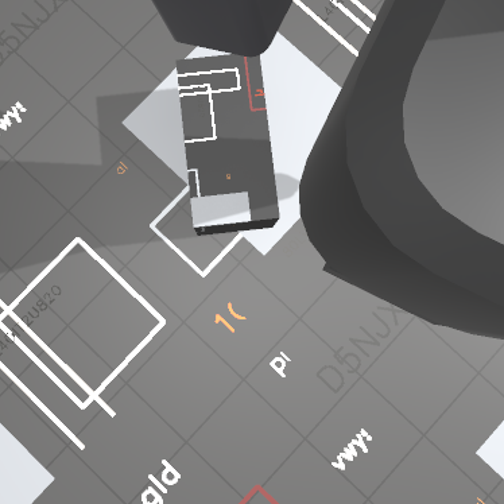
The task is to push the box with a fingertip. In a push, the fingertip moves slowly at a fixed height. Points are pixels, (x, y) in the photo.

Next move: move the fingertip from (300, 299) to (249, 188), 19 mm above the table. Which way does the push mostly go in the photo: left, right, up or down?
up

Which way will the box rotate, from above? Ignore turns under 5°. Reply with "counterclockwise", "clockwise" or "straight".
straight
